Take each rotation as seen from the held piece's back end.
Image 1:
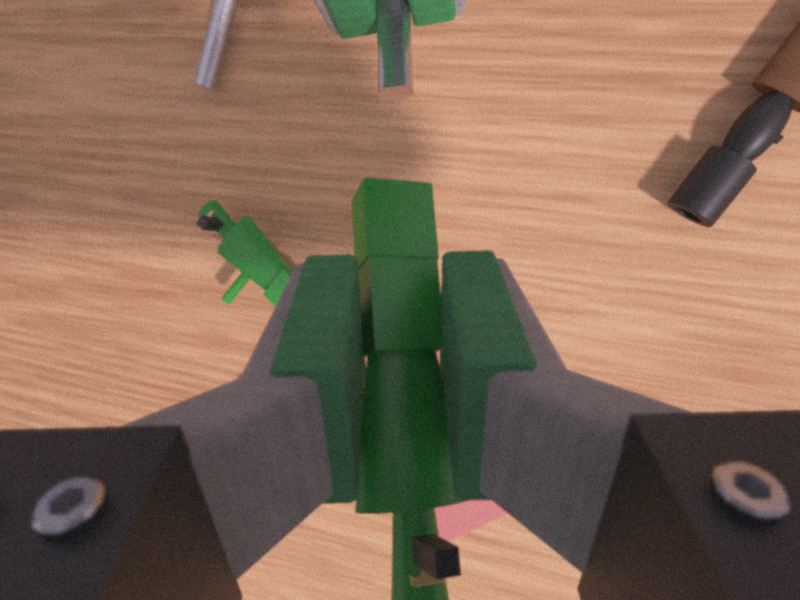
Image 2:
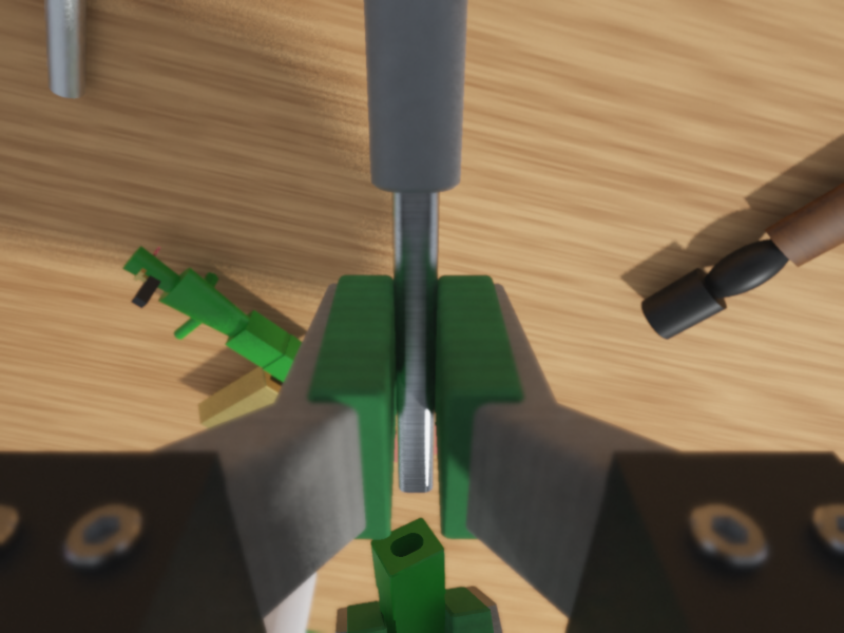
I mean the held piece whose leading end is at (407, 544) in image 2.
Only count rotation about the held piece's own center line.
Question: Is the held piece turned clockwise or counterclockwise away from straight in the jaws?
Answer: clockwise

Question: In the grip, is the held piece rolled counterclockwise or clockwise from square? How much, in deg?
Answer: clockwise, 18°
